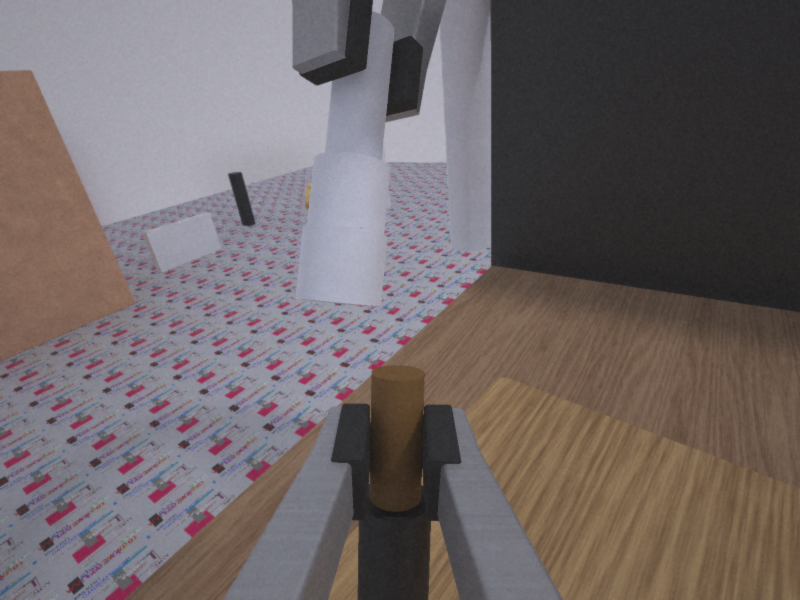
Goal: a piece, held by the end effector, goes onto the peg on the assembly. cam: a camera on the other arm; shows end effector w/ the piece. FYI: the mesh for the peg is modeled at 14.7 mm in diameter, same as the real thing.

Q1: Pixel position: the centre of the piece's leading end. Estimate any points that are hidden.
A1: (338, 302)
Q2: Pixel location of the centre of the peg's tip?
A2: (398, 372)
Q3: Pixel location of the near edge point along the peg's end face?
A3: (400, 380)
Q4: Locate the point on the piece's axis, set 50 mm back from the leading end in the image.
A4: (355, 140)
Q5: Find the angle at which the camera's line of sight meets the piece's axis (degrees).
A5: 89°
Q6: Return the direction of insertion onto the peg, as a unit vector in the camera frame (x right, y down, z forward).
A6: [-0.02, 0.99, 0.11]
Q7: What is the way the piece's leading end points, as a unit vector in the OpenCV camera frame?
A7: [-0.10, 1.00, 0.00]
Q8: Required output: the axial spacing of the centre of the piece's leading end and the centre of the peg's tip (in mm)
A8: 17.1 mm
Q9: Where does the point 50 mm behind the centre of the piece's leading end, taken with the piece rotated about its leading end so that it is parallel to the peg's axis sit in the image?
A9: (339, 132)
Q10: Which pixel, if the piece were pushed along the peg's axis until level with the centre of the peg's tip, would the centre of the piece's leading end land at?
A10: (338, 357)
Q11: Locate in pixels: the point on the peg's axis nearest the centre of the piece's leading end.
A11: (399, 310)
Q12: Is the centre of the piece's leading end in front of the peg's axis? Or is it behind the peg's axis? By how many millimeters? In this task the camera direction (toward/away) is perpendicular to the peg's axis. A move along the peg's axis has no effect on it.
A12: Behind, 15.9 mm
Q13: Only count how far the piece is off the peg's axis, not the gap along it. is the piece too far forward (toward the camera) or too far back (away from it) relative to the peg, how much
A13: too far back, 15.9 mm
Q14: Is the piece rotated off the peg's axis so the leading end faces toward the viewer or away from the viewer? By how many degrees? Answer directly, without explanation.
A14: Toward, 6°
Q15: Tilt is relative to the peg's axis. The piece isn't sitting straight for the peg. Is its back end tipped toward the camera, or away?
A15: Away
